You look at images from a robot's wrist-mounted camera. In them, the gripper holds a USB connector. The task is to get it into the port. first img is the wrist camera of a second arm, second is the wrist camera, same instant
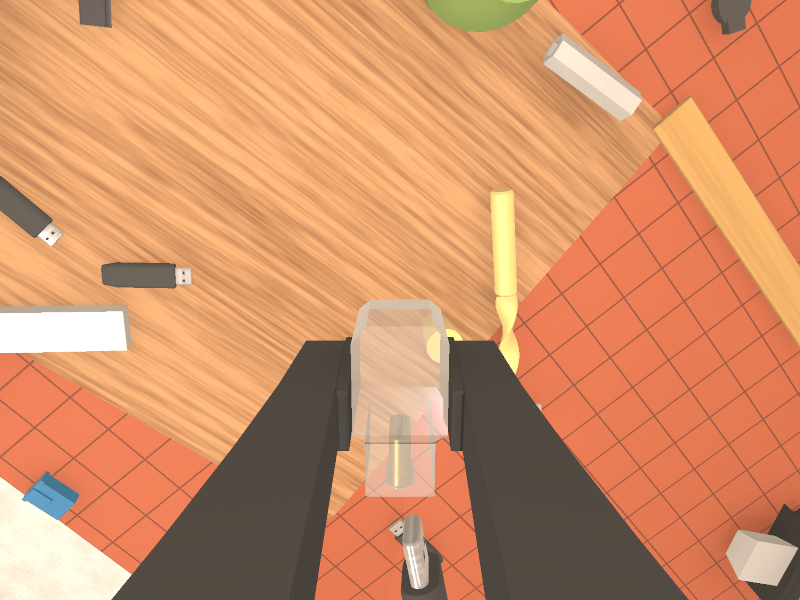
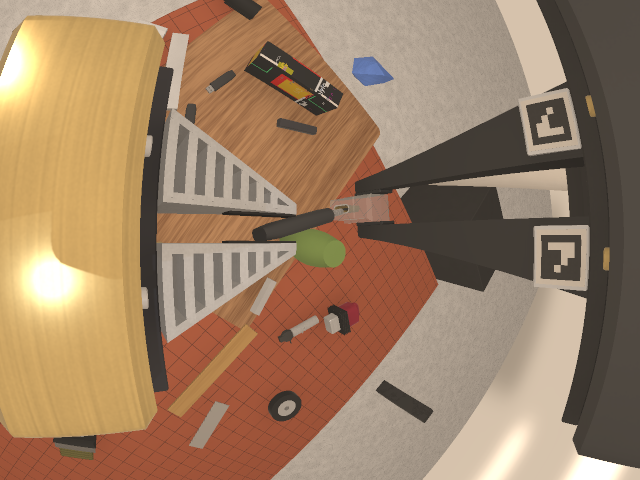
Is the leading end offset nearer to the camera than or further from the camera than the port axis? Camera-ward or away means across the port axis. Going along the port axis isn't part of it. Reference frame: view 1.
Nearer
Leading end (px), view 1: [411, 528]
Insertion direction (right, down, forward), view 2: [0.78, -0.07, 0.63]
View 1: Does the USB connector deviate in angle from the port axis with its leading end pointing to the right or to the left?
Left
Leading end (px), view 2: [336, 212]
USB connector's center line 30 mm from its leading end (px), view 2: [278, 229]
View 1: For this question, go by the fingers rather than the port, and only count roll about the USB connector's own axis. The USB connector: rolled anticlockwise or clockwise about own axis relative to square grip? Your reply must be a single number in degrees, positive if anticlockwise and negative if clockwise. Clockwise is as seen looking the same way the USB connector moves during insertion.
3
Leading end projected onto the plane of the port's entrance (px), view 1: [411, 485]
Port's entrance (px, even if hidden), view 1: [400, 470]
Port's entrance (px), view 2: [341, 209]
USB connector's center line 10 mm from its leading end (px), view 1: [424, 590]
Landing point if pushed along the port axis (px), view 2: [348, 212]
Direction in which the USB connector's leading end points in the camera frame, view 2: [0.72, -0.26, 0.65]
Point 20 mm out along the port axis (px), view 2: [304, 209]
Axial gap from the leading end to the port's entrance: 7 mm
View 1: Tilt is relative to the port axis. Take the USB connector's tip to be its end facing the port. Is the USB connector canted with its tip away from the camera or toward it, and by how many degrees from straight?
Tip away from the camera, 3°
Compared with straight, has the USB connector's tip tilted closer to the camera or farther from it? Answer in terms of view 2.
Farther from the camera.
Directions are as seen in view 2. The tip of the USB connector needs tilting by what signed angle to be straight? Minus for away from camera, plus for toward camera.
+4°
